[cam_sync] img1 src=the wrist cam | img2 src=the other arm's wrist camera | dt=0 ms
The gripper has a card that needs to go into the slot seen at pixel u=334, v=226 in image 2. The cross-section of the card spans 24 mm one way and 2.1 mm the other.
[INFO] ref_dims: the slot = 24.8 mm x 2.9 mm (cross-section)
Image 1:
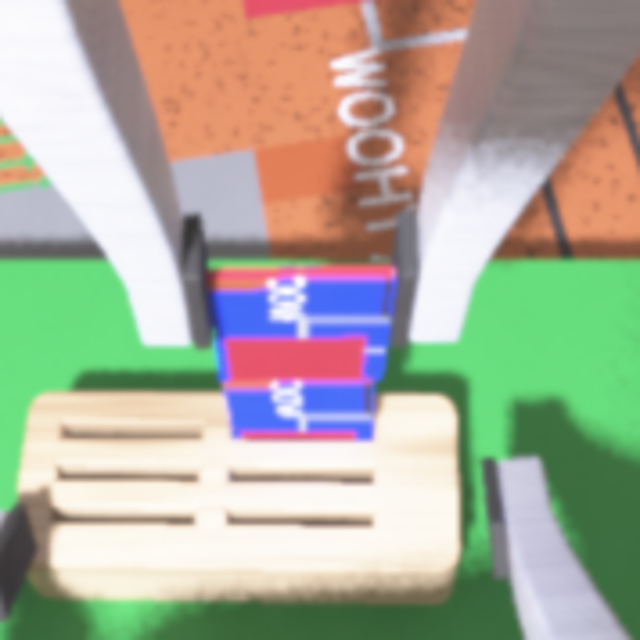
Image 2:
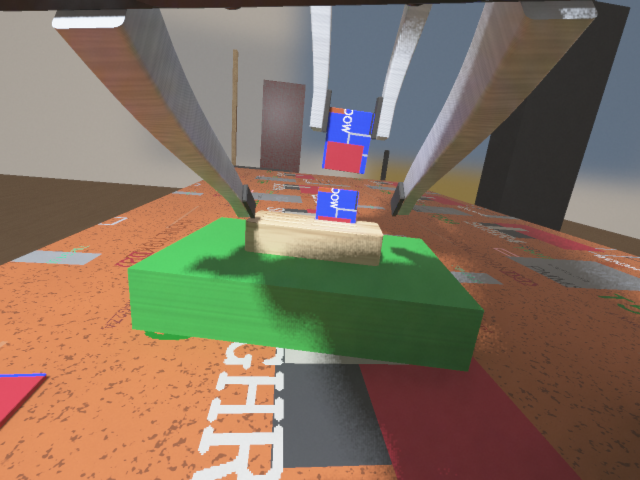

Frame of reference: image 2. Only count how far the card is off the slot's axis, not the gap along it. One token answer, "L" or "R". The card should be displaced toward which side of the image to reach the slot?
L
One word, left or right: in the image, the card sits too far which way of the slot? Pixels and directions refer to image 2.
right
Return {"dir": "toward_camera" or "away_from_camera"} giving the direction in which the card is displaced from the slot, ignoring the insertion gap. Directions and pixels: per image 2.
{"dir": "away_from_camera"}
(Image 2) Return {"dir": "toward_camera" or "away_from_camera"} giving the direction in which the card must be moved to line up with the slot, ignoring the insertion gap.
{"dir": "toward_camera"}
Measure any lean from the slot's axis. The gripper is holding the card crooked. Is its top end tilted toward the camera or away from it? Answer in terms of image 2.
toward
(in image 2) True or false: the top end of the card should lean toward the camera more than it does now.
False
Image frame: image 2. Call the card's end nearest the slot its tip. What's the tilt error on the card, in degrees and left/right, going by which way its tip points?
2.5° left
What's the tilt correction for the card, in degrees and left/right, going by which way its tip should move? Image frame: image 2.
2.5° right
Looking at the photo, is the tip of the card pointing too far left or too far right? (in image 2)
It's pointing too far left.
